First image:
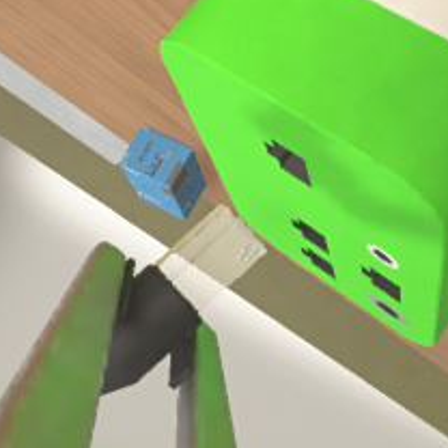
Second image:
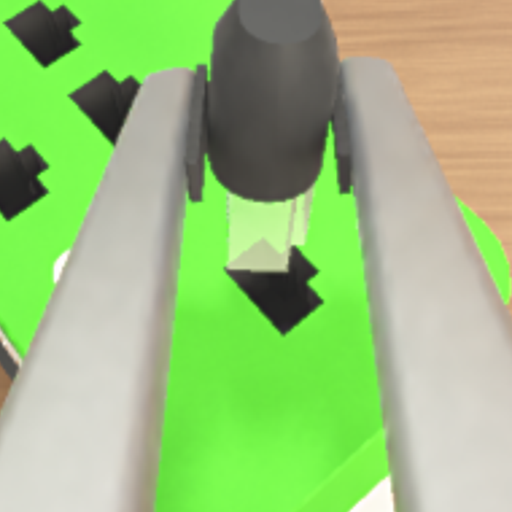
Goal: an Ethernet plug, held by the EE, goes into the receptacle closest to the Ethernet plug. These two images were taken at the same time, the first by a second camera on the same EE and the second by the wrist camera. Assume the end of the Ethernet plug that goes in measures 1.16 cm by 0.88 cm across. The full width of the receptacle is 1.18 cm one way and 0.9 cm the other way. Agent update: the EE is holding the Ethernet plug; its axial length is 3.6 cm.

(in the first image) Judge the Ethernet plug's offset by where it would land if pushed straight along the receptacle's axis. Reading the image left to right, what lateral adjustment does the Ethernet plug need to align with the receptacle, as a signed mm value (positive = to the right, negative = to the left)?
-0.8 mm
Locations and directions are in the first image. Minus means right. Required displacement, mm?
0.8 mm
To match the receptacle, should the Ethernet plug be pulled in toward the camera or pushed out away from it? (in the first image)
Pulled in
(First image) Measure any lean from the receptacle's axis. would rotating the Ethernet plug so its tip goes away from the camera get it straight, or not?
yes
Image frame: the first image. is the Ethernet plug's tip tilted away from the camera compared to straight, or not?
no
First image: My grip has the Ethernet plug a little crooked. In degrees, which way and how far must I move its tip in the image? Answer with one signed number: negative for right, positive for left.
9.1°
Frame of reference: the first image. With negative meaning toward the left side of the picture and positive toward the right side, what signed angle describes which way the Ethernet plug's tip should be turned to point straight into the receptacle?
-9.1°
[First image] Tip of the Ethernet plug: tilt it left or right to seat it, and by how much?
Left by 9.1°
